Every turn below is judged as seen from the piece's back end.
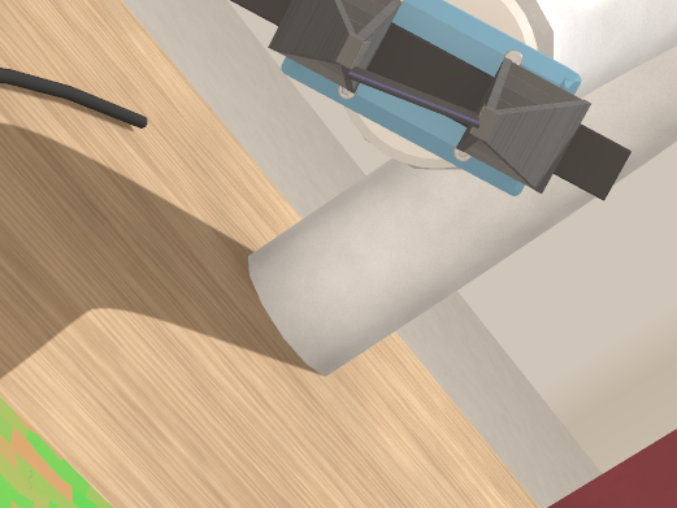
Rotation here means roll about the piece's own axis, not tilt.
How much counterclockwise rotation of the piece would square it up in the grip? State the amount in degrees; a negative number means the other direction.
+7

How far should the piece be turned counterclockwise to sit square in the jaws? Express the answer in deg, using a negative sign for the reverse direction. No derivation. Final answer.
+7
